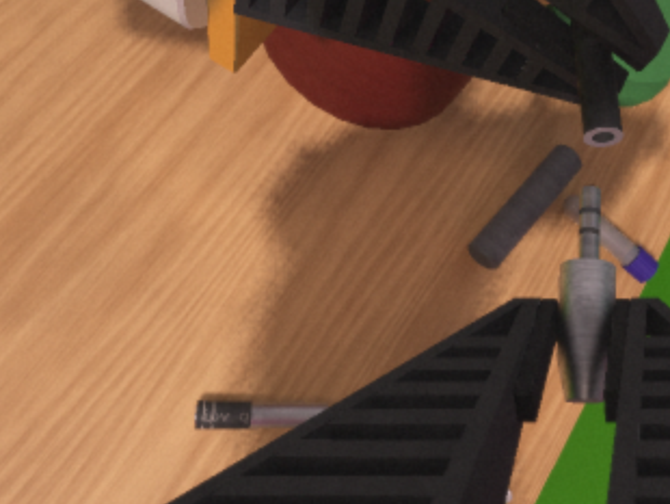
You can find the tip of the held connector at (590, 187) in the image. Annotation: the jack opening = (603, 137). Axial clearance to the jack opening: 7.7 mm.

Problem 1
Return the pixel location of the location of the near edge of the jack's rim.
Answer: (602, 131)
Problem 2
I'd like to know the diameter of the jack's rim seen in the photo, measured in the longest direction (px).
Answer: 23
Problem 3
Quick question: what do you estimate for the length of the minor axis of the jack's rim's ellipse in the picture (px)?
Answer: 11
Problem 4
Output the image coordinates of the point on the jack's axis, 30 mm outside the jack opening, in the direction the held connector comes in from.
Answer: (624, 312)
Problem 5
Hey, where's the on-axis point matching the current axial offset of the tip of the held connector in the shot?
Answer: (608, 180)
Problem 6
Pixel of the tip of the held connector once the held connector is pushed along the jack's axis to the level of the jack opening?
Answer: (585, 144)
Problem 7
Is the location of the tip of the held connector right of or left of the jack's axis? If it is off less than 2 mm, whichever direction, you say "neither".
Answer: left
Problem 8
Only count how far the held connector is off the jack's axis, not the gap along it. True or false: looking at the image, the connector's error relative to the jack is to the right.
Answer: False
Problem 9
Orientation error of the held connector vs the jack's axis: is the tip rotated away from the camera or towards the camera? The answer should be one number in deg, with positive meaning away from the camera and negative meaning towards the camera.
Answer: 3
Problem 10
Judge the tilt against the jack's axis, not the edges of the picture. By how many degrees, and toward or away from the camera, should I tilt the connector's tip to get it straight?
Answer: 3 degrees, toward the camera.
